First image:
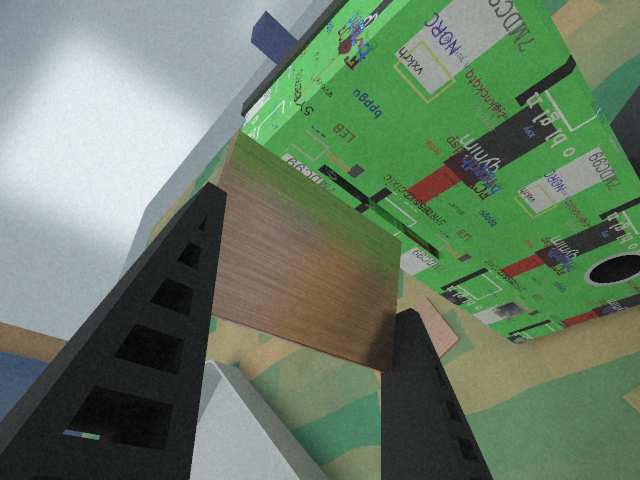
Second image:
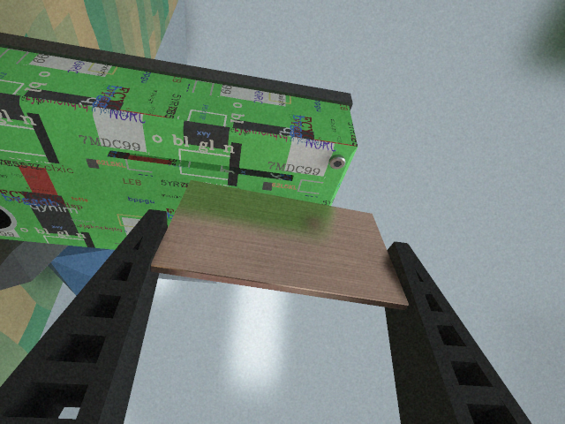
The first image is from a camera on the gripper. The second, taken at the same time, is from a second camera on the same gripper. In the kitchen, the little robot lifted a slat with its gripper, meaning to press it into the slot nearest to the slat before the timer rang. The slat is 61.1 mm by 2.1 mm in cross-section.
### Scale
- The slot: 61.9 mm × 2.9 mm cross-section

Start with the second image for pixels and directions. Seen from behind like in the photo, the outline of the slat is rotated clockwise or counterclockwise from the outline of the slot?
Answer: clockwise
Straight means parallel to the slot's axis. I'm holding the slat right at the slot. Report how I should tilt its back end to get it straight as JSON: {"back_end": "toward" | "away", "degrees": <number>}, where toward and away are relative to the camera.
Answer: {"back_end": "away", "degrees": 17}
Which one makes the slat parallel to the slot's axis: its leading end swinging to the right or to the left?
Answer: left
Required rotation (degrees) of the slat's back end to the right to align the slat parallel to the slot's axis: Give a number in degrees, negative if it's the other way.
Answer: 3
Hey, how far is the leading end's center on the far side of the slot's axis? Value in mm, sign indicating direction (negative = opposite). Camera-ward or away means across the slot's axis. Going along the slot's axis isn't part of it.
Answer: 1.4
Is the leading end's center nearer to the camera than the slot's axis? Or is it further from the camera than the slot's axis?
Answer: further
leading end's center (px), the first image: (331, 195)
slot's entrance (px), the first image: (390, 218)
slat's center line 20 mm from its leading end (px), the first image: (319, 264)
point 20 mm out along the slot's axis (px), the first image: (398, 269)
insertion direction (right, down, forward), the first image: [0.00, -0.77, 0.64]
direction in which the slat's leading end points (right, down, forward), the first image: [0.16, -0.89, 0.42]
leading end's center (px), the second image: (283, 199)
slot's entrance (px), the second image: (203, 166)
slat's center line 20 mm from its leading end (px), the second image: (284, 236)
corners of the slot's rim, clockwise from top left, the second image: (105, 149), (294, 175), (292, 181), (106, 156)
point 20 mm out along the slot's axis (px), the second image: (193, 211)
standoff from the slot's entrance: 9.9 mm
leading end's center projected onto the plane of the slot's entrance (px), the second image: (283, 178)
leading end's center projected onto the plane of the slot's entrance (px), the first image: (331, 171)
